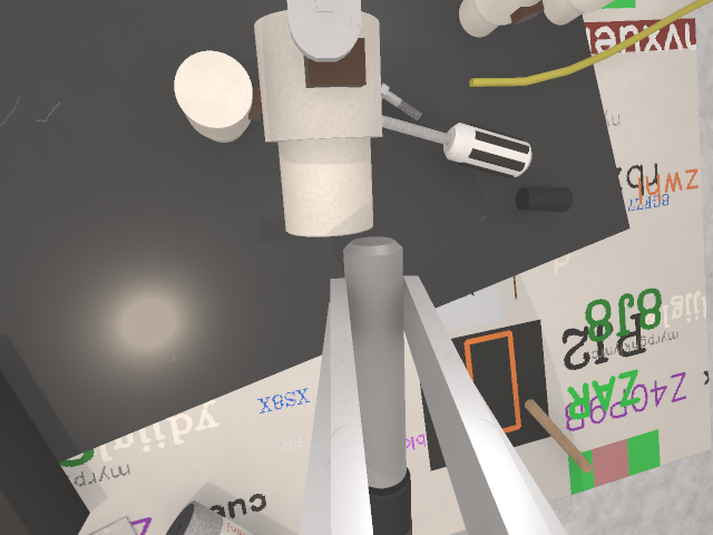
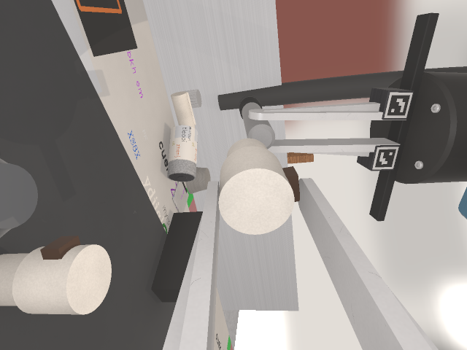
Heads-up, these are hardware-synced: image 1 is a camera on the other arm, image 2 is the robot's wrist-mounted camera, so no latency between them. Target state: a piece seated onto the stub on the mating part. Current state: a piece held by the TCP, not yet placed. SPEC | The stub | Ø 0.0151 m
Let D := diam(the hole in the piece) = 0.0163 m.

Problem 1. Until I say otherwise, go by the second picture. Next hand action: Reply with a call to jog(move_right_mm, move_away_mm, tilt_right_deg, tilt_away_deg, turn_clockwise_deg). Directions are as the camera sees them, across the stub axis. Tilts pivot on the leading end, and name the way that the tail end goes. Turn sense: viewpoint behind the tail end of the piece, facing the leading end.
jog(10.1, -7.8, 0, 0, 0)
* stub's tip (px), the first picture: (372, 241)
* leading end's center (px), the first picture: (329, 228)
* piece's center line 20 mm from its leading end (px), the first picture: (325, 150)
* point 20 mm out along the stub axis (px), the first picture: (369, 160)
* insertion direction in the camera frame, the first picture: [0.04, 0.96, 0.26]
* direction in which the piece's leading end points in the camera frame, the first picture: [0.04, 0.96, 0.26]
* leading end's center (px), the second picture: (248, 158)
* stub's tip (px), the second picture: (261, 138)
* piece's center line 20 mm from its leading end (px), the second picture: (250, 173)
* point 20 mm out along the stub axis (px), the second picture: (266, 151)
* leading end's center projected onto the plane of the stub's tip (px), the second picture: (247, 156)
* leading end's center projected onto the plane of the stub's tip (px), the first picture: (330, 237)
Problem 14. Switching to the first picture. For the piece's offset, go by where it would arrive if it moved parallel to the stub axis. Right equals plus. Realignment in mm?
11 mm
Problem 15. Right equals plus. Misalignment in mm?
-11 mm
